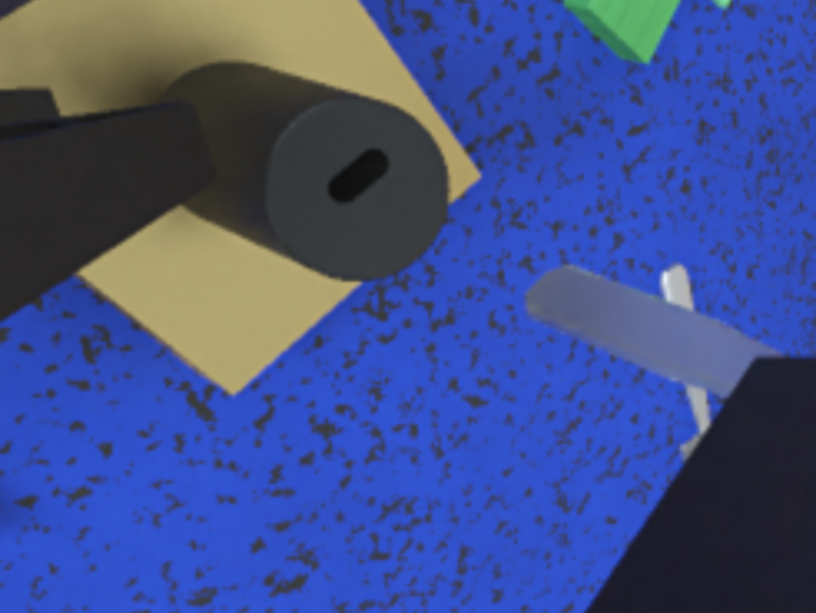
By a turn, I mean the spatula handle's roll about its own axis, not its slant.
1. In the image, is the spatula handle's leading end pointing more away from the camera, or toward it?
away
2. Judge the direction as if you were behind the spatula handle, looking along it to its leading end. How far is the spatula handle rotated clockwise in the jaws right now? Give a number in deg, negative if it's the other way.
-22
